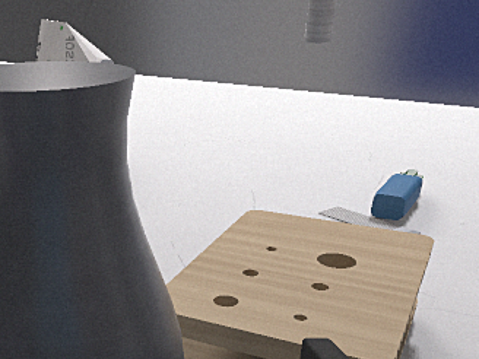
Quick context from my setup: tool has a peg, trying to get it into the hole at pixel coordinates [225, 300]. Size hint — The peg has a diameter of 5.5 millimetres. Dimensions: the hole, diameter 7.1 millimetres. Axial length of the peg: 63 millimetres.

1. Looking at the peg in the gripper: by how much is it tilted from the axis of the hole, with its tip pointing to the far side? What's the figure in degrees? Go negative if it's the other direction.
1
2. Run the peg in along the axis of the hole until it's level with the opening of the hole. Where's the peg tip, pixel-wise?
(278, 316)
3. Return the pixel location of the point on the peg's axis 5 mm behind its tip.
(320, 15)
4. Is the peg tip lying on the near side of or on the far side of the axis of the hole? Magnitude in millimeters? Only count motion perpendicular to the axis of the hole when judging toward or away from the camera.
6.2 mm to the near side
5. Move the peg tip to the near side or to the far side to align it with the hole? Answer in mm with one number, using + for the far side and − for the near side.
6.2
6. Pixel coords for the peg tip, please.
(317, 41)
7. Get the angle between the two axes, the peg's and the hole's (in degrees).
1
